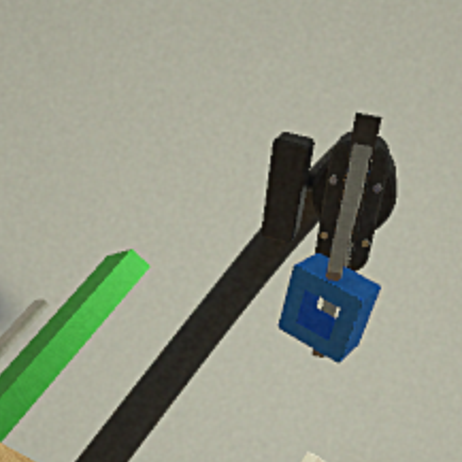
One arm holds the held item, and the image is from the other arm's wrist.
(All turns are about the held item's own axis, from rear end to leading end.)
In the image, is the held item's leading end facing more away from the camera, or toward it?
toward

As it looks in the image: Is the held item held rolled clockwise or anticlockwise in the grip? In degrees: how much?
7° clockwise
